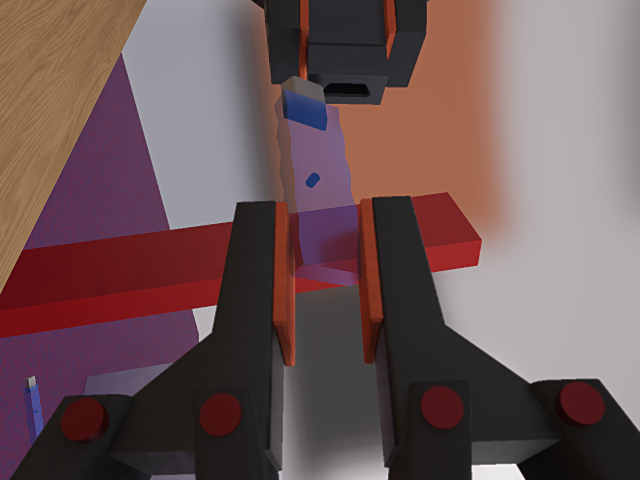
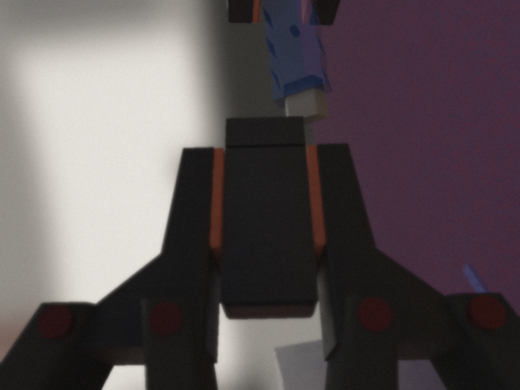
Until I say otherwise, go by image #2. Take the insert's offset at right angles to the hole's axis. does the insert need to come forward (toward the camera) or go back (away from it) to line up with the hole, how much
back, 1.6 mm

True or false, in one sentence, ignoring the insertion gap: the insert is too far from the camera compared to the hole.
False, it is not too far from the camera.

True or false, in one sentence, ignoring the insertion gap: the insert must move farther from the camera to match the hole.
True, it must move farther from the camera.

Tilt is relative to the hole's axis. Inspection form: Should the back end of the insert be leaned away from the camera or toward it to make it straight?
The back end should be leaned 13° away from the camera.

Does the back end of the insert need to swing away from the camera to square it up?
Yes

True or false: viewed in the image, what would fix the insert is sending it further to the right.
False

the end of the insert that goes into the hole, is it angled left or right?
right

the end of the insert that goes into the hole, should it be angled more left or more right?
left

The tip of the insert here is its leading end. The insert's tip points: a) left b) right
b
